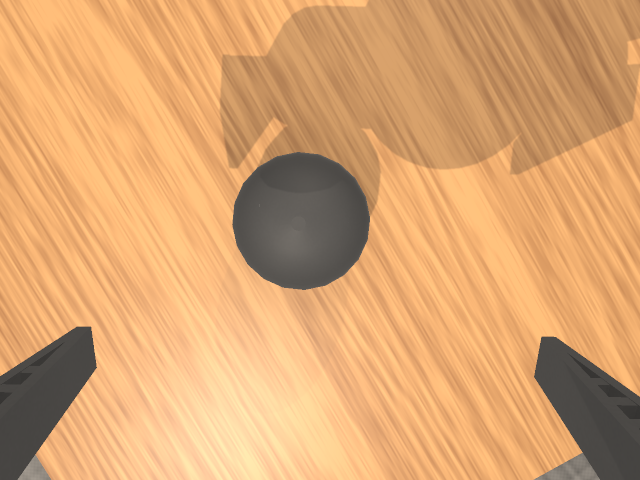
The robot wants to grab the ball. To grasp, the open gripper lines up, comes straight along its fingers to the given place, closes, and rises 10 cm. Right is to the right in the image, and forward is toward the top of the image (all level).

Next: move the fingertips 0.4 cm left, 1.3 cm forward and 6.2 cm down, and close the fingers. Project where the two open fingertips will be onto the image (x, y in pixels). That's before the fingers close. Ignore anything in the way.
(157, 266) and (455, 272)

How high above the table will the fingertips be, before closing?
4.1 cm

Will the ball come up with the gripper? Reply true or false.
false

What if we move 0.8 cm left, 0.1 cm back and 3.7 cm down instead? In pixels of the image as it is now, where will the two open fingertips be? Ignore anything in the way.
(121, 318) and (462, 325)

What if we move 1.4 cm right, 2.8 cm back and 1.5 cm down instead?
(172, 429) and (563, 438)

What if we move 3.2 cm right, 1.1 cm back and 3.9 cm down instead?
(245, 346) and (581, 353)
